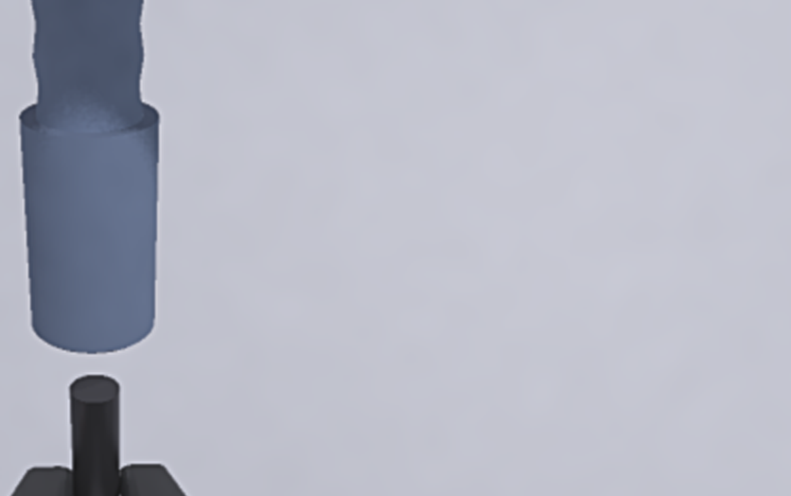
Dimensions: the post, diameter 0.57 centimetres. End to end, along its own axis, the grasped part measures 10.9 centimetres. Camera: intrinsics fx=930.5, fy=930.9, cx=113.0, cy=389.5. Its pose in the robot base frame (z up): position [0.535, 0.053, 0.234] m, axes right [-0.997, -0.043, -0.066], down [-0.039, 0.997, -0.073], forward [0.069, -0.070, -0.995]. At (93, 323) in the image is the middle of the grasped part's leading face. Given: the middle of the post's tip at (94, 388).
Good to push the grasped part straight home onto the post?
Yes. It's lined up and straight, so push it straight on.
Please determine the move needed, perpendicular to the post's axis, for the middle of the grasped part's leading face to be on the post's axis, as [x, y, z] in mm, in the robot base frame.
[0.0, 0.0, 0.0]
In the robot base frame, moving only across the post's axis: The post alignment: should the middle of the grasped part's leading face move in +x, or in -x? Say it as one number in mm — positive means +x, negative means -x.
0.0
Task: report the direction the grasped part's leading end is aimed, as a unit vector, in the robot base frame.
[0.00, 0.79, -0.61]
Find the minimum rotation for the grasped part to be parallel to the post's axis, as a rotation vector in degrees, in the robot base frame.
[0, 0, 0]
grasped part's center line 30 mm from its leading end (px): (87, 24)
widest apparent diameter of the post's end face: 51 px
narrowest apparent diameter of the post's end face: 28 px
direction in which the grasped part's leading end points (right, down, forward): [0.00, 0.83, 0.55]
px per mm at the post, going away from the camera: 5.0
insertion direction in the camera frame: [0.01, 0.83, 0.55]
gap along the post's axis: 8.2 mm
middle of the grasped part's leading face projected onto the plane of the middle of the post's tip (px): (94, 388)
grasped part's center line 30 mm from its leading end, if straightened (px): (87, 24)
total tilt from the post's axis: 0°
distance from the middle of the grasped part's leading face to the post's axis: 0.0 mm
